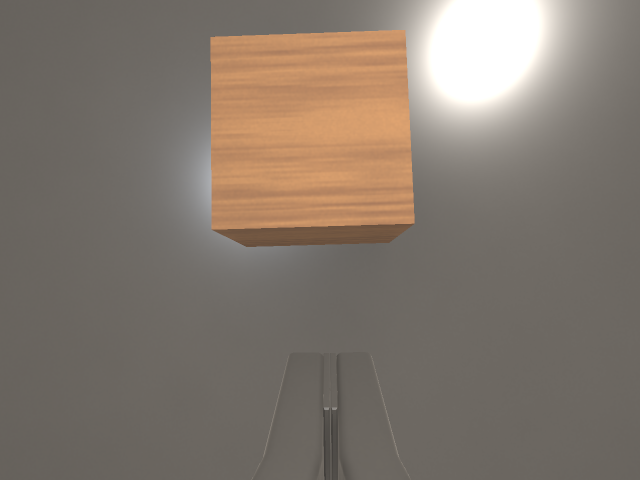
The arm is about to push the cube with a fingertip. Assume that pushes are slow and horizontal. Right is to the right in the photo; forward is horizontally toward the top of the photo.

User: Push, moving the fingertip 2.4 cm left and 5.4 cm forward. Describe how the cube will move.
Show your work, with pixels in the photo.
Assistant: The push goes from (330, 387) to (220, 135).
In the photo, it goes mostly up.
The center of mass is at (313, 155). Projected to the push's height, it's at (311, 136).
The push's line passes left of the center of mass.
Pushing up, left of the center of mass, turns it clockwise.
Answer: It slides, and turns clockwise by about 40° (seen from above).
